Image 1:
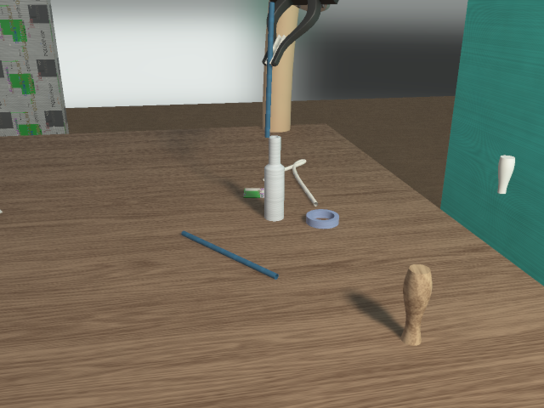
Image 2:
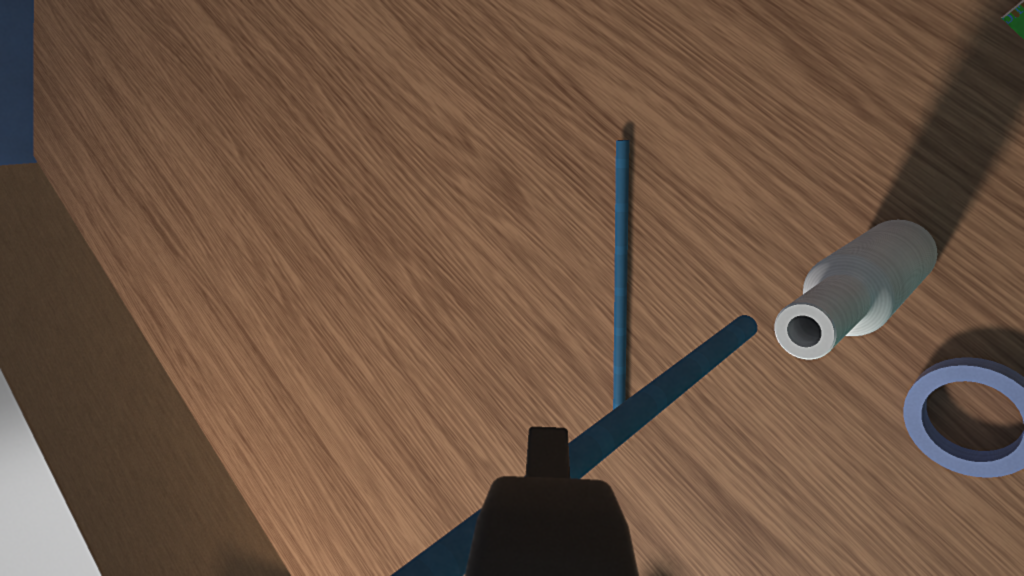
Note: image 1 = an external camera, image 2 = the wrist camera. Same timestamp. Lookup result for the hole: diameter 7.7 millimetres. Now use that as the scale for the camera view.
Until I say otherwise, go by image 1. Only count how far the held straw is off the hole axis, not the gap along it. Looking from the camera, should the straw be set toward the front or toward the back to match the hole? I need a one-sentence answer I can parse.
It should be set toward the back.
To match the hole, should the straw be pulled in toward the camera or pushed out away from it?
Pushed out
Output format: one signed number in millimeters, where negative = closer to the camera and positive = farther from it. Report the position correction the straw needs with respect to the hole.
9.8
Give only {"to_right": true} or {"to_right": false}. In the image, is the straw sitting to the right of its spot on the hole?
{"to_right": false}
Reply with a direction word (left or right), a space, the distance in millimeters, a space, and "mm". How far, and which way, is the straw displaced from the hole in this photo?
left 8.4 mm
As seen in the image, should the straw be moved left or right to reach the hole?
Right
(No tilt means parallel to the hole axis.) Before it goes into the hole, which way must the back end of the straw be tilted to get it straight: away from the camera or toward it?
The back end must be tilted 2° away from the camera.
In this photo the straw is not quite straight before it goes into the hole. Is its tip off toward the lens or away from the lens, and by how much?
Away from the lens, 2°
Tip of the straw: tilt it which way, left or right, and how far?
2° to the right
